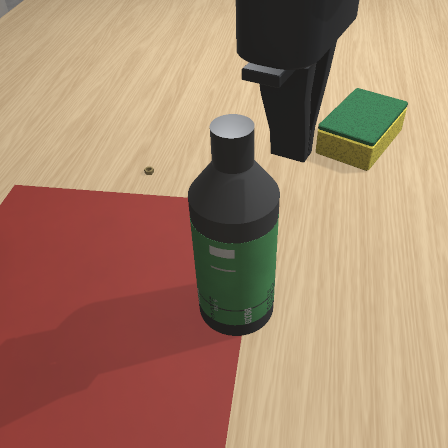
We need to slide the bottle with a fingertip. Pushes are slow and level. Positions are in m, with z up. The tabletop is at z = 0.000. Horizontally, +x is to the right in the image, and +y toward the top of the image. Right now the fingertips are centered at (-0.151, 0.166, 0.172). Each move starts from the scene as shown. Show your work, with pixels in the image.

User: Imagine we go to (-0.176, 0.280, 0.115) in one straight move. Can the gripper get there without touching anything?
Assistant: Path of the gripper's tip: (291, 152) to (244, 131)
Height above the table: 0.172 m to 0.115 m
Nothing is in the way.
Answer: Yes

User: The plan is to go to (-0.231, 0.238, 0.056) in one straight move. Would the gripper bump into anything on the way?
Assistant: Path of the gripper's tip: (291, 152) to (183, 217)
Height above the table: 0.172 m to 0.056 m
After 0.024 m, a finger hits the bottle at (251, 131).
Answer: Yes
